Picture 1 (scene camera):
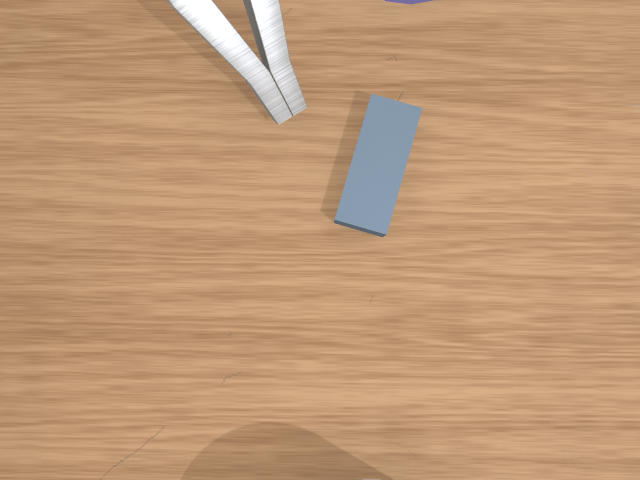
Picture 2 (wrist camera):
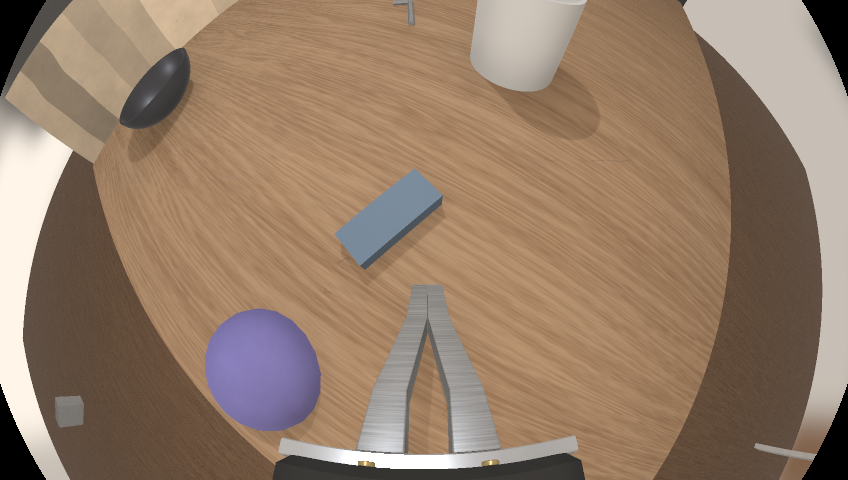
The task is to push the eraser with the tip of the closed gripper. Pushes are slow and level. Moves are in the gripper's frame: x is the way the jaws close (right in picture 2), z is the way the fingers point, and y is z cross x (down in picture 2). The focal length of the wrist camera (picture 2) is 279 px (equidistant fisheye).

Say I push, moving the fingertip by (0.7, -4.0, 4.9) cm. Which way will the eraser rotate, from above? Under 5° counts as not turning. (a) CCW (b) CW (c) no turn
a
